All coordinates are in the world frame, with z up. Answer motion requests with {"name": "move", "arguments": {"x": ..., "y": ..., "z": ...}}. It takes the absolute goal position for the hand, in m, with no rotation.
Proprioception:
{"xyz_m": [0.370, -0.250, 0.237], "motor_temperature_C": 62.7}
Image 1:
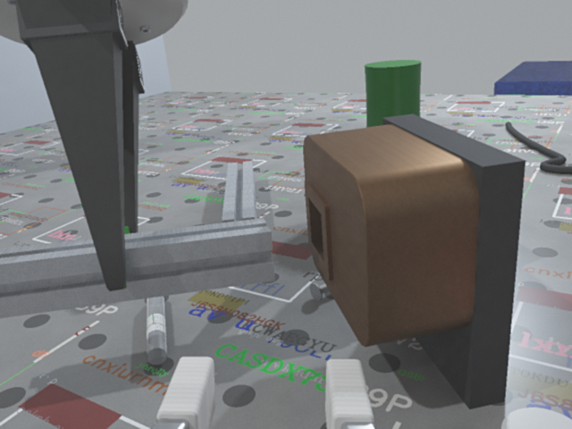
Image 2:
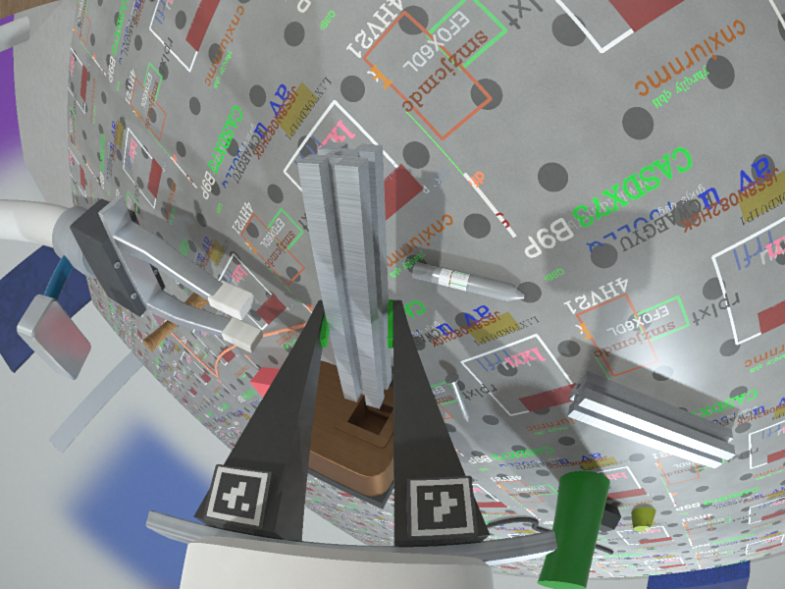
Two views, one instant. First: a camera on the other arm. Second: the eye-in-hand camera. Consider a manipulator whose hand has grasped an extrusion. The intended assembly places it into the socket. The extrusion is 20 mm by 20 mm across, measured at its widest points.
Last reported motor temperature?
62.7 C
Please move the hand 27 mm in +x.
{"name": "move", "arguments": {"x": 0.397, "y": -0.250, "z": 0.237}}
